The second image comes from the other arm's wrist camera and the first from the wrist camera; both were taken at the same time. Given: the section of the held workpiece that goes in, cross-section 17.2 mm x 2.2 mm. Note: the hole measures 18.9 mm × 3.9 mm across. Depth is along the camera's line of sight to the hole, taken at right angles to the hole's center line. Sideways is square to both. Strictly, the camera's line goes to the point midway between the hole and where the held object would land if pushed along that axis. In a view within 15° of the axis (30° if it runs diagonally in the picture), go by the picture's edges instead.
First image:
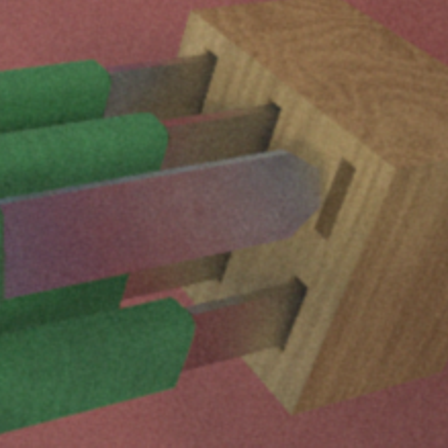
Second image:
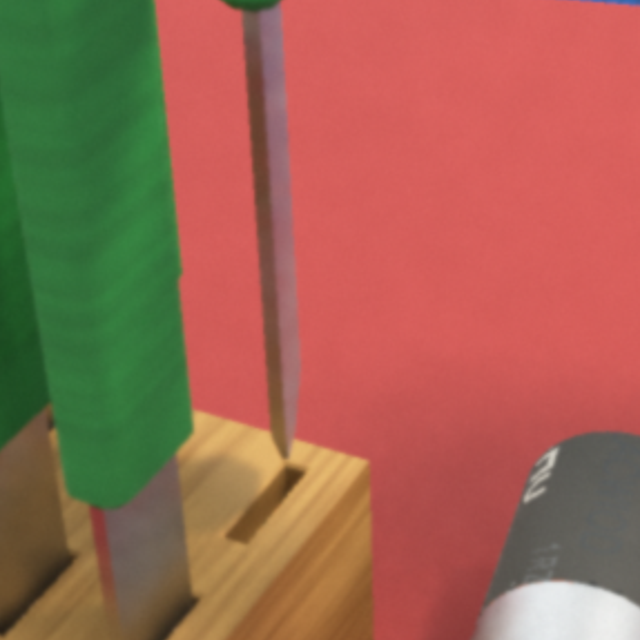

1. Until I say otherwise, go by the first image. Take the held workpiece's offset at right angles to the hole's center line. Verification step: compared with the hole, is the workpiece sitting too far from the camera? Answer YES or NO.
NO
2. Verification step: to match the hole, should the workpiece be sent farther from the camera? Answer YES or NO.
YES
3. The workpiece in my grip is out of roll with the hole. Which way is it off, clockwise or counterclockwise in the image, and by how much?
Counterclockwise, by 21.2°.
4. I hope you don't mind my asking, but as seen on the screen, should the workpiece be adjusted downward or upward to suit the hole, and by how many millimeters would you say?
Downward, 2.9 mm
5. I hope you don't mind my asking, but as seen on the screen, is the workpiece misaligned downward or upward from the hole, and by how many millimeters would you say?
Upward, 2.9 mm
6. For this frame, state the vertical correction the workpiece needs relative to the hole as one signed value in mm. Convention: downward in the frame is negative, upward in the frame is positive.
-2.9 mm
